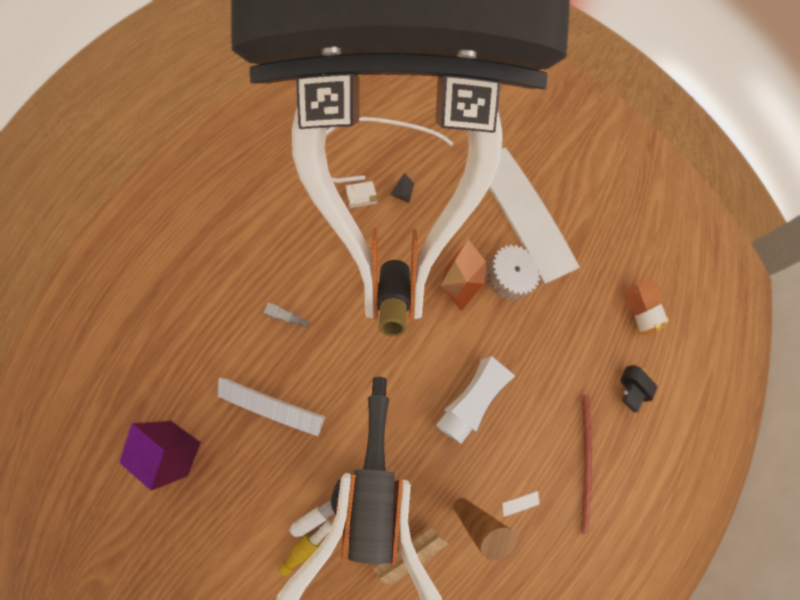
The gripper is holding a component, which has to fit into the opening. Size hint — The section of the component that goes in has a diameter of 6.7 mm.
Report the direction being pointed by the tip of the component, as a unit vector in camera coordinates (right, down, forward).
[0.03, -0.80, 0.60]
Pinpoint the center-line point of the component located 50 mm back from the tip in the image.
(373, 486)
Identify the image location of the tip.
(379, 379)
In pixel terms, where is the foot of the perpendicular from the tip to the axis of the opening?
(392, 330)
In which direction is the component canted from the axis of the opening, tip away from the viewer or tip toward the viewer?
Toward
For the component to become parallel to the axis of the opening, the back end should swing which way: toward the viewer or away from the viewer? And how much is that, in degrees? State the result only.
Toward, 7°
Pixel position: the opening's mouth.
(392, 328)
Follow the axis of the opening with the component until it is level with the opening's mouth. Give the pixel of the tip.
(380, 377)
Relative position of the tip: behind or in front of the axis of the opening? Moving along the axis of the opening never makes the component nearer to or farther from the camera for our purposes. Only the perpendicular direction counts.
Behind
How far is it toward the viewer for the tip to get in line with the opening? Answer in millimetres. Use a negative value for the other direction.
+37
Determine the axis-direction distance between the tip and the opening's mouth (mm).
1 mm
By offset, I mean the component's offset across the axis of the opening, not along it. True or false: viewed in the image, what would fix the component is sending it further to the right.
True
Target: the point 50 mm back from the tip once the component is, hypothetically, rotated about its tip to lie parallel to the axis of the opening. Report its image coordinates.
(374, 484)
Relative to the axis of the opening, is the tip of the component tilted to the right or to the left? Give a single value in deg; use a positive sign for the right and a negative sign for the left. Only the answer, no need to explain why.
0
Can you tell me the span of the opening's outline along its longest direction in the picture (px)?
20 px
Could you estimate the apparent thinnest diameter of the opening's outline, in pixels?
12 px
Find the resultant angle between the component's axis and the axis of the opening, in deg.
7°
